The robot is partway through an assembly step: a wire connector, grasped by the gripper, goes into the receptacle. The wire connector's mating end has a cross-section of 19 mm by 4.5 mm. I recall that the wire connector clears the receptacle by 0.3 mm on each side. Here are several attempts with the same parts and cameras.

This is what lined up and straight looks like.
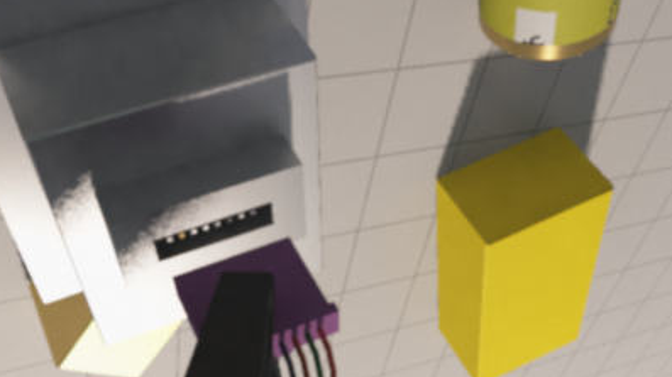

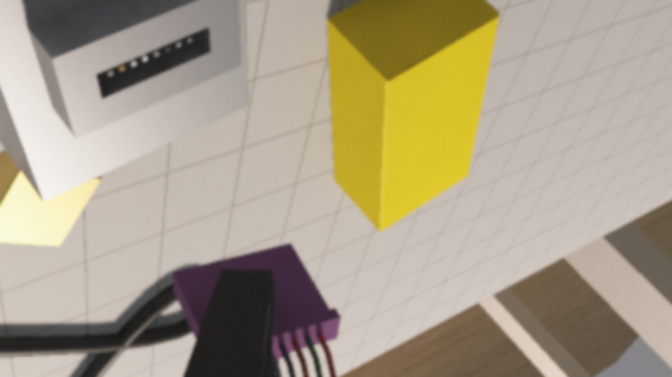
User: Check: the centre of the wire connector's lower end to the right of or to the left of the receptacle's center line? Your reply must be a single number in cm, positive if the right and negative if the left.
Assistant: -1.05

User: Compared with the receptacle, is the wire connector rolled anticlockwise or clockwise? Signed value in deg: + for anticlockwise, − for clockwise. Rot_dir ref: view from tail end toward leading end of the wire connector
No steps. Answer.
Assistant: -7

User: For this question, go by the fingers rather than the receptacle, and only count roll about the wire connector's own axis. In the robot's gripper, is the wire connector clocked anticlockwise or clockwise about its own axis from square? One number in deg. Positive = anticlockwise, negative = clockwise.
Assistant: -7

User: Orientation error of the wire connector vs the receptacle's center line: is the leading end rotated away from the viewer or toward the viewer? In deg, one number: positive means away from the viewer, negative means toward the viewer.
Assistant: 12

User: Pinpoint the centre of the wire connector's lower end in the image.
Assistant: (232, 265)

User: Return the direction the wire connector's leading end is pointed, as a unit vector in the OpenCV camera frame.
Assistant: [-0.43, -0.74, 0.52]

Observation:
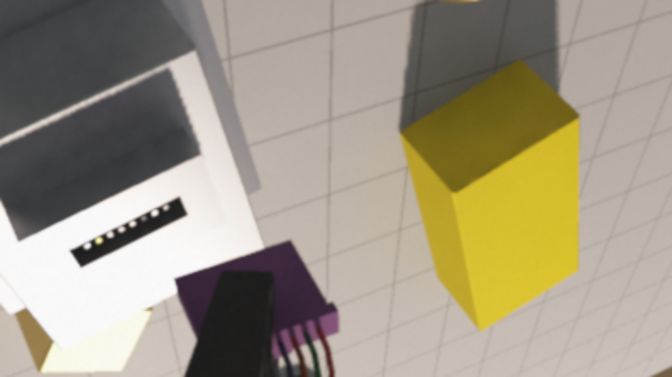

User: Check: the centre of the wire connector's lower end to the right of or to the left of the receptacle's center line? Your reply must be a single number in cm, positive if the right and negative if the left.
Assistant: 1.14

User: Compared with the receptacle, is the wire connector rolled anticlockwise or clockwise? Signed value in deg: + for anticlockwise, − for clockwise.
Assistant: -9

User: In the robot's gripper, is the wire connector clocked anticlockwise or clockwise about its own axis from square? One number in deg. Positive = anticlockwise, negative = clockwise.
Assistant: 0

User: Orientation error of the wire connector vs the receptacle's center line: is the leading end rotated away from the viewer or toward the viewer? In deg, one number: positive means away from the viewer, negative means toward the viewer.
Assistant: 3

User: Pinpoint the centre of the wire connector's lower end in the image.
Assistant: (233, 266)

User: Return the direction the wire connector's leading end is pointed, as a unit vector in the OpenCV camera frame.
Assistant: [-0.42, -0.71, 0.56]

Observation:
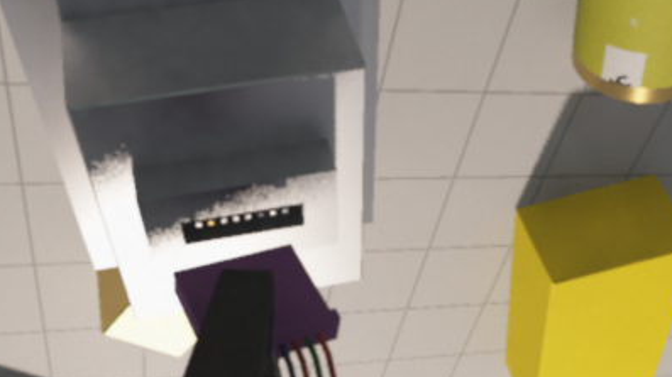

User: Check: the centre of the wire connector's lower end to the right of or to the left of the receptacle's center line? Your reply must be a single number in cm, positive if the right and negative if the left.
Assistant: -0.31

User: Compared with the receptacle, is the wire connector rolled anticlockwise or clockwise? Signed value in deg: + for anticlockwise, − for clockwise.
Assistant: -8

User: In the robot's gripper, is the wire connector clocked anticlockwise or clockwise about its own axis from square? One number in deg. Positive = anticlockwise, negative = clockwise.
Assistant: -8

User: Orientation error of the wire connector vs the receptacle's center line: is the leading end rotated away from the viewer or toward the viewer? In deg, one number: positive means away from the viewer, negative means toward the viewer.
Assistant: -1

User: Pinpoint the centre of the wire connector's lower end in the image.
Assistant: (232, 265)

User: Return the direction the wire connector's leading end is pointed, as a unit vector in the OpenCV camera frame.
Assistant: [-0.43, -0.74, 0.52]

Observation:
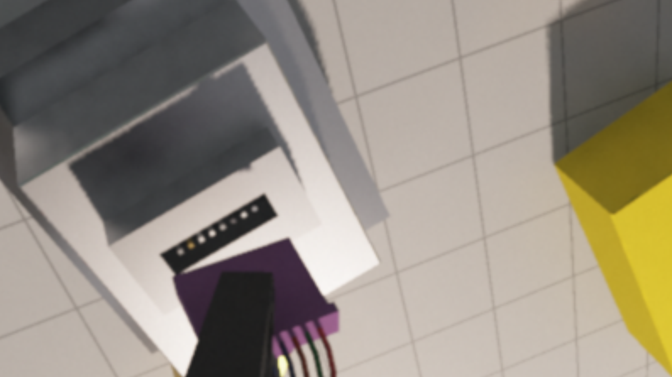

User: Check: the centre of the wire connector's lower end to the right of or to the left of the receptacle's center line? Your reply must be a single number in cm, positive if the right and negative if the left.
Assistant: 0.01

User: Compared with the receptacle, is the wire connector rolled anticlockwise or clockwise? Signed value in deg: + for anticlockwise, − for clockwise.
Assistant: -18

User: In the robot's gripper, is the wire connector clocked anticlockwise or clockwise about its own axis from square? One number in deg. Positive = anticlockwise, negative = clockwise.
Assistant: 0

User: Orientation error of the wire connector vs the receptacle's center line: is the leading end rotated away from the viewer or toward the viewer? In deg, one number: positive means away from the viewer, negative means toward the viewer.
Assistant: -16

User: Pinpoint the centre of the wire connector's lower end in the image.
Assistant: (232, 264)

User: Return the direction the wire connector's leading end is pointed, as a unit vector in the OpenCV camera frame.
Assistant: [-0.43, -0.74, 0.52]

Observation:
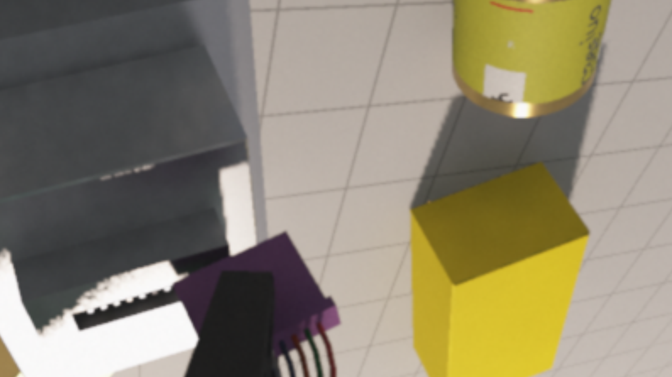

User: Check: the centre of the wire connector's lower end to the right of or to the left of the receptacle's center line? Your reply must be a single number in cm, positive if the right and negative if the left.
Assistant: 1.56

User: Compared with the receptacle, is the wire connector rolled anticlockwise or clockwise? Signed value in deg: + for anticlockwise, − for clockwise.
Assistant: 8

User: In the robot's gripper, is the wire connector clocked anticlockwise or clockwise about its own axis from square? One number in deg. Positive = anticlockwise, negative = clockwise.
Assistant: 8

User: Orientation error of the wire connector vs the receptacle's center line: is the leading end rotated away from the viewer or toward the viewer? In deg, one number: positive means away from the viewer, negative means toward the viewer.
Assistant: 3

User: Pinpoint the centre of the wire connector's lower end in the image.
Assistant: (232, 264)

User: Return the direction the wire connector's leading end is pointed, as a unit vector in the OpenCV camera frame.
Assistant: [-0.43, -0.74, 0.52]

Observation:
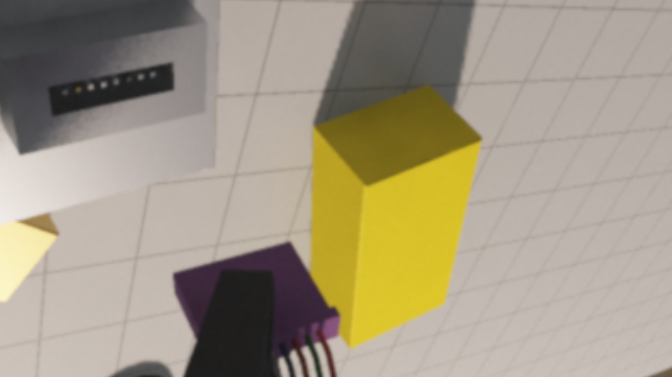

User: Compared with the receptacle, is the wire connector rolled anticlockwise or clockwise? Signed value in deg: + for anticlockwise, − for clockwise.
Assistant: 4

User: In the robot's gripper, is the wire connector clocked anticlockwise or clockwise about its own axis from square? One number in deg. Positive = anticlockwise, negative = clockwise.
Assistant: -5

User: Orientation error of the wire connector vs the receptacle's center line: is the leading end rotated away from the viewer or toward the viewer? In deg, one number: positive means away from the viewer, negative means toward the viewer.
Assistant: 3

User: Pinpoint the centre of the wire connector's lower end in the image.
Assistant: (232, 265)

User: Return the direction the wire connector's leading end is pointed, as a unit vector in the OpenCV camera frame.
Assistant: [-0.43, -0.74, 0.52]

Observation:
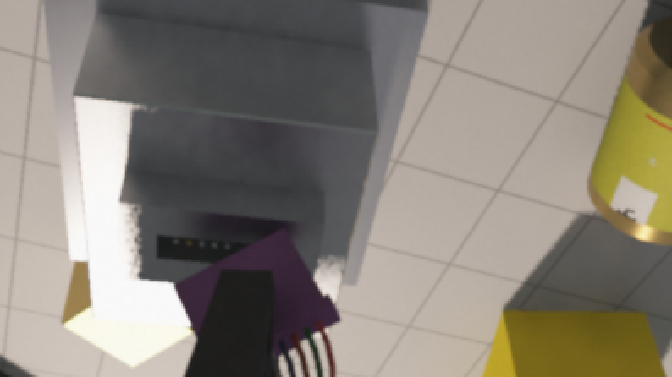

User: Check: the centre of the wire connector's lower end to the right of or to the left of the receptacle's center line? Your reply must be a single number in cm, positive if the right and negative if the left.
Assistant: 0.20

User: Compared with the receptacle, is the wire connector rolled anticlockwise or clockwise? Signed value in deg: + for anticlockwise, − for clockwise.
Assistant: 23

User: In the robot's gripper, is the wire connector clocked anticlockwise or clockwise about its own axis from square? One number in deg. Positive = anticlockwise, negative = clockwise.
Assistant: 13

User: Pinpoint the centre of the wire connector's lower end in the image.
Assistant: (232, 263)

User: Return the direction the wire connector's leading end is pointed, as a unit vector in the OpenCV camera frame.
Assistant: [-0.43, -0.74, 0.52]
